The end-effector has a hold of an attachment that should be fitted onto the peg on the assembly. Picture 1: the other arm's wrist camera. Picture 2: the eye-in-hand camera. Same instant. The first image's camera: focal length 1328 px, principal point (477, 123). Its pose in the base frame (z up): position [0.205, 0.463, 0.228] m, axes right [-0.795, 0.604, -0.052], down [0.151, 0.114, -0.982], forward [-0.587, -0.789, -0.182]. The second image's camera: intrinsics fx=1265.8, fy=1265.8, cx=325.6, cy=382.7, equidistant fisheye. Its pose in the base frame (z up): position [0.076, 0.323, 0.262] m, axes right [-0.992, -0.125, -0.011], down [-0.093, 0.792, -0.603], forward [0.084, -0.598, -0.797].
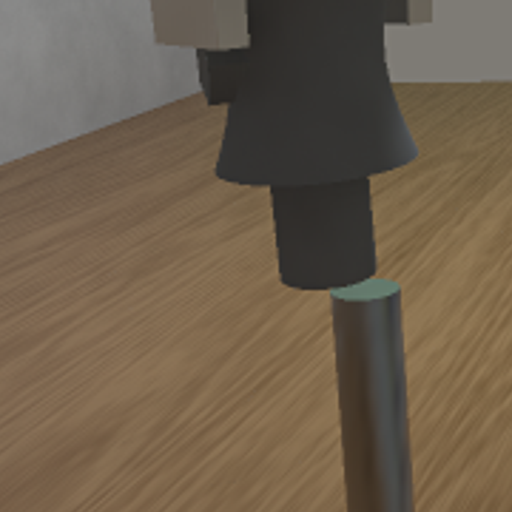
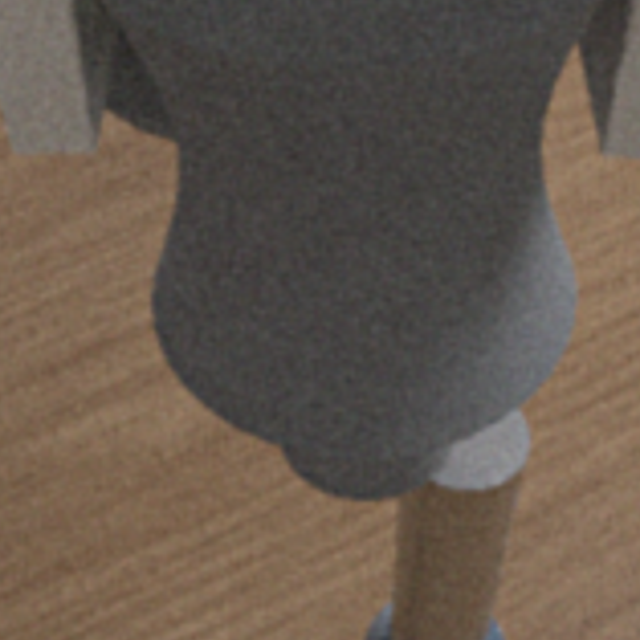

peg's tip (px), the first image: (365, 289)
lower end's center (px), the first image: (329, 274)
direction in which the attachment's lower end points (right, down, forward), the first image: [0.07, 0.98, 0.20]
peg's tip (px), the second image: (466, 435)
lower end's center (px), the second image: (366, 426)
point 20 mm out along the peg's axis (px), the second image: (482, 317)
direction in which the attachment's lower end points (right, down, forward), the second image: [0.04, 0.61, 0.80]
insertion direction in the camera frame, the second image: [0.01, 0.60, 0.80]
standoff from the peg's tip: 6.3 mm
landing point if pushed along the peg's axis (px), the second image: (365, 460)
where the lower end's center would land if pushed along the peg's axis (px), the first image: (331, 306)

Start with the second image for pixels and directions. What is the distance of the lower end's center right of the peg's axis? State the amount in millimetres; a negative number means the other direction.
-10.7

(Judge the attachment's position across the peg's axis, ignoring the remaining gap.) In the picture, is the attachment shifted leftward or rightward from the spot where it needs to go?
It's shifted leftward.

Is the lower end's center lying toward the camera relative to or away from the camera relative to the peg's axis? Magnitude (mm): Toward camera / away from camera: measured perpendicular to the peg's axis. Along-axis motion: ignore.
4.4 mm toward

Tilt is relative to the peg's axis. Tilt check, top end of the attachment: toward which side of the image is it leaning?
Left

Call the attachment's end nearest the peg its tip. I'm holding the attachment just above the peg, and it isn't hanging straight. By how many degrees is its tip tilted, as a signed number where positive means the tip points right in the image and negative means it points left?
1.5°
